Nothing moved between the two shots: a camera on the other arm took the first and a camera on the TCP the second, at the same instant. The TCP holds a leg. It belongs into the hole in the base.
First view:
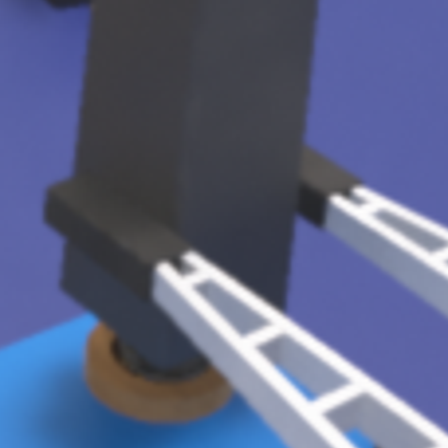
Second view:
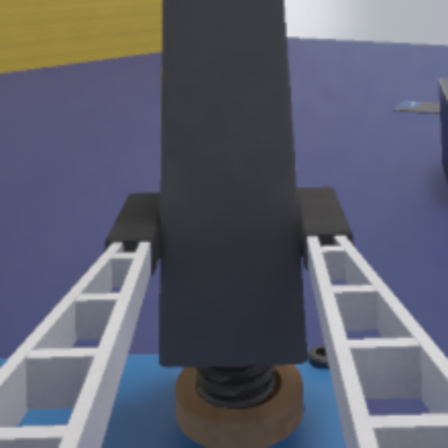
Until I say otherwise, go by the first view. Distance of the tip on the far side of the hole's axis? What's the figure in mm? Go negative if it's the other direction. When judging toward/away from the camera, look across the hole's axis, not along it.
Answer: -1.6
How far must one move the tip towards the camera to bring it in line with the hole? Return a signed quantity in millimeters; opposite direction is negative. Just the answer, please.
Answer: -1.6
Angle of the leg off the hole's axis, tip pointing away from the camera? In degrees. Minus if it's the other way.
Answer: 0
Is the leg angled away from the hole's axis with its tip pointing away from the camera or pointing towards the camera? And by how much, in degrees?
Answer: 0°
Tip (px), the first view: (165, 355)
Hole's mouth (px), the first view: (162, 350)
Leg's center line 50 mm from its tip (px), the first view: (196, 87)
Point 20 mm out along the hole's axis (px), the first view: (173, 251)
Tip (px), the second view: (235, 385)
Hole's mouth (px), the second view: (238, 381)
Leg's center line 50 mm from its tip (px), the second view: (228, 132)
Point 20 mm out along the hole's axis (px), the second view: (235, 281)
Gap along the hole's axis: 0.2 mm
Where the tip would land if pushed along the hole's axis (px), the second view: (235, 386)
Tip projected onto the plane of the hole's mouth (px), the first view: (165, 356)
